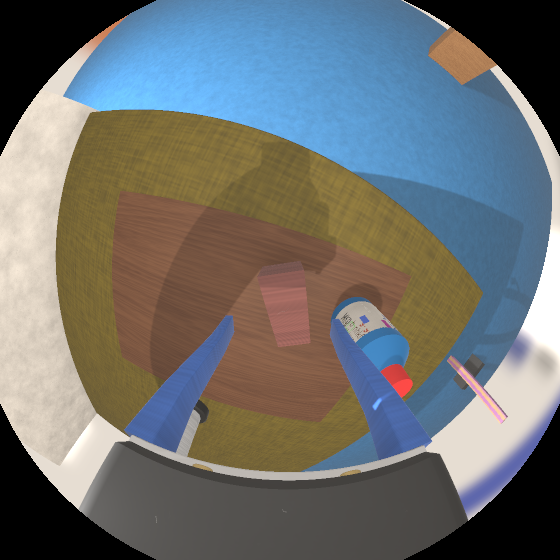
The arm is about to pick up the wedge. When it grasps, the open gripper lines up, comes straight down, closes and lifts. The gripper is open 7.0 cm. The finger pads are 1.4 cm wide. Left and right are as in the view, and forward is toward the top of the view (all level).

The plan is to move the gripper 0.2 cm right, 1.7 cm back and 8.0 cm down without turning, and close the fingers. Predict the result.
It's held firmly, and lifts cleanly.
